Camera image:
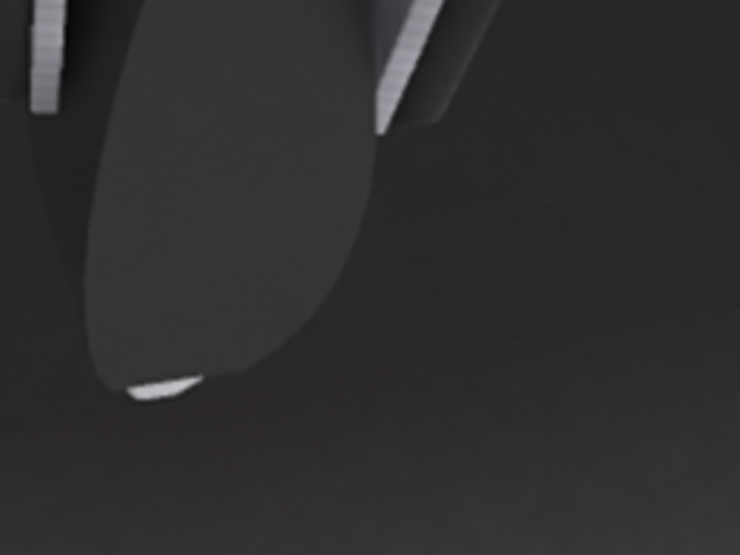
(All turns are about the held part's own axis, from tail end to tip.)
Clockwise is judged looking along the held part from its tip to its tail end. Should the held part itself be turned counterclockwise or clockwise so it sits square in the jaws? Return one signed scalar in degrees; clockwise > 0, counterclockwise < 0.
-15

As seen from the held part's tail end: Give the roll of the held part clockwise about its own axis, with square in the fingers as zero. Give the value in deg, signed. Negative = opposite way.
-15

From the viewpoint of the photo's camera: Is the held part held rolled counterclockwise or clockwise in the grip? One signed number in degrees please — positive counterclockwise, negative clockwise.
15
